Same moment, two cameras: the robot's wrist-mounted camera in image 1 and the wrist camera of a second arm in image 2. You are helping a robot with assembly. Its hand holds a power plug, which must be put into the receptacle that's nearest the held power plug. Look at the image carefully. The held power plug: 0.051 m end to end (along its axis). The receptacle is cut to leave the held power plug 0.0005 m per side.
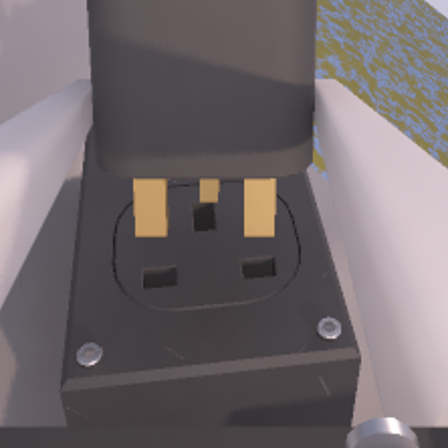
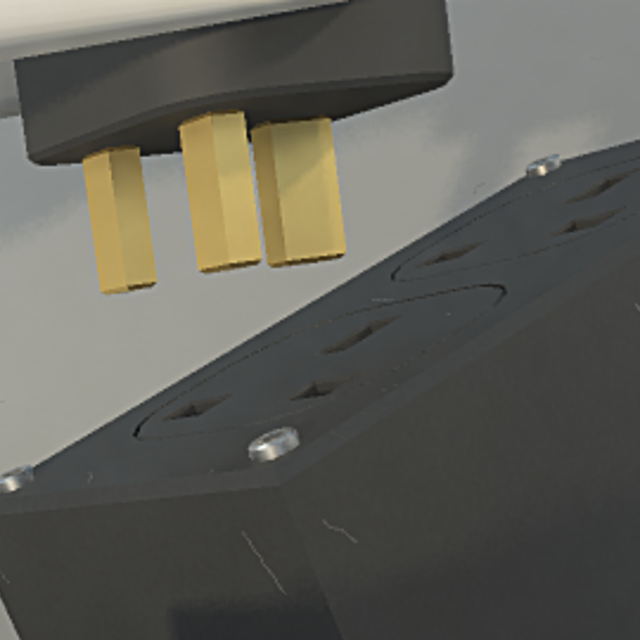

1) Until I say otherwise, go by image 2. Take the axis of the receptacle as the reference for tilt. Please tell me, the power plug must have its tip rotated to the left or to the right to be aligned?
To the right.
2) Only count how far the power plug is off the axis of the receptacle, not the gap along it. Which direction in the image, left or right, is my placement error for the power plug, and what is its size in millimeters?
Left, 2.6 mm
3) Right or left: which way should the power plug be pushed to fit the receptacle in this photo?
It should be pushed to the right.
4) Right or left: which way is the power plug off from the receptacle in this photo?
It's off to the left.
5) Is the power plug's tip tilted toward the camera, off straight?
Yes.
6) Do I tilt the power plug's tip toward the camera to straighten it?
No.
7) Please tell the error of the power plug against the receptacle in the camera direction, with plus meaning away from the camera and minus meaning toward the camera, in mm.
-2.7 mm
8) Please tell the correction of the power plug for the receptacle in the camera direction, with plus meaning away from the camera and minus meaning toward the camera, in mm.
+2.7 mm
